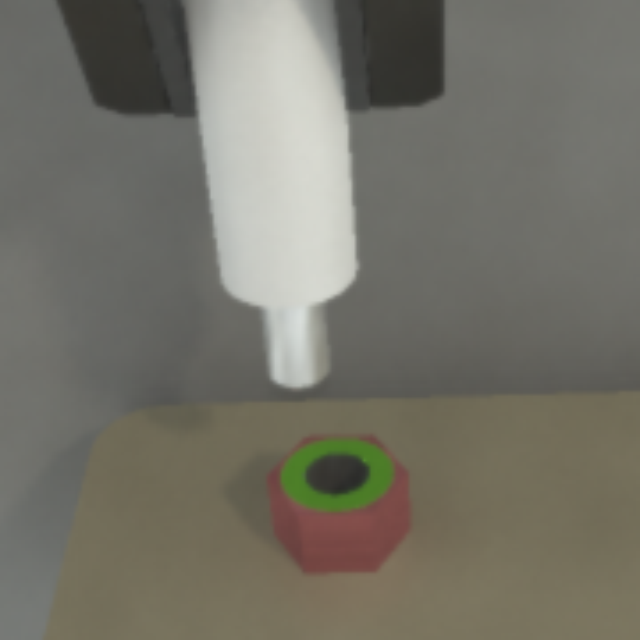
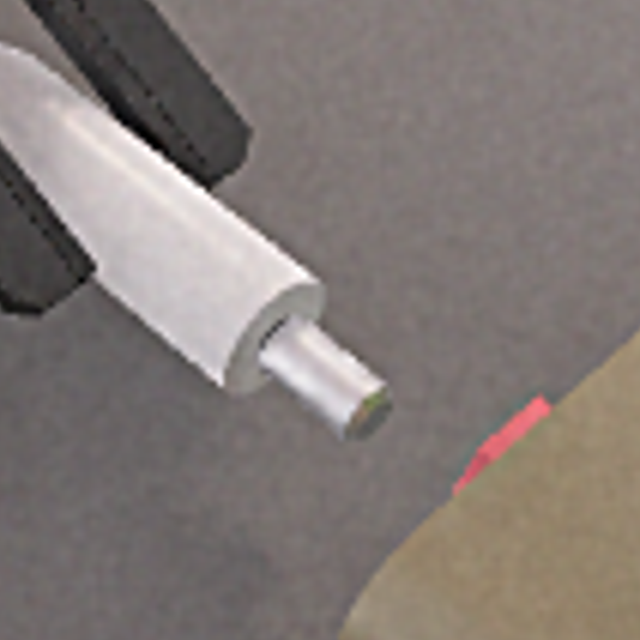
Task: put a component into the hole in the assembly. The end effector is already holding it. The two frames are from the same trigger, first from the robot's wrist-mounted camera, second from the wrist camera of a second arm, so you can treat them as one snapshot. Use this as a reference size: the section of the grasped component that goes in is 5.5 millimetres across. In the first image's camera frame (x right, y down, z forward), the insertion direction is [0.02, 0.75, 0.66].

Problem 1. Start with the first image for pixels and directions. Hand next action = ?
Shift the component 3 mm right and 2 mm towards the camera. Then guide it straight in.
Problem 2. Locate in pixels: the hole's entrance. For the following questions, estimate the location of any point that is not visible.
x=337, y=474
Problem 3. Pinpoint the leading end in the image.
x=299, y=376
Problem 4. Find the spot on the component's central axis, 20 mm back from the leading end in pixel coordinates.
x=279, y=174
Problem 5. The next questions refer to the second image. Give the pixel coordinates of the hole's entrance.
x=499, y=464
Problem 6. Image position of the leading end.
x=375, y=420
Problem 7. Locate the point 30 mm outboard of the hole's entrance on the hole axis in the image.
x=221, y=241
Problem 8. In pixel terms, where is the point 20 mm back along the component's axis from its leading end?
x=196, y=274
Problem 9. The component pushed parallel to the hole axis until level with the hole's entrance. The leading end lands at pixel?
x=471, y=499
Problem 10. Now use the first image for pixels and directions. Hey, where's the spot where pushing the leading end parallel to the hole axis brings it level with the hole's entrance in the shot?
x=308, y=461
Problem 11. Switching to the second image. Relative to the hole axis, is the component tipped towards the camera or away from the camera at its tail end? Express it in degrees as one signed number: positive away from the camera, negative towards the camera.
0
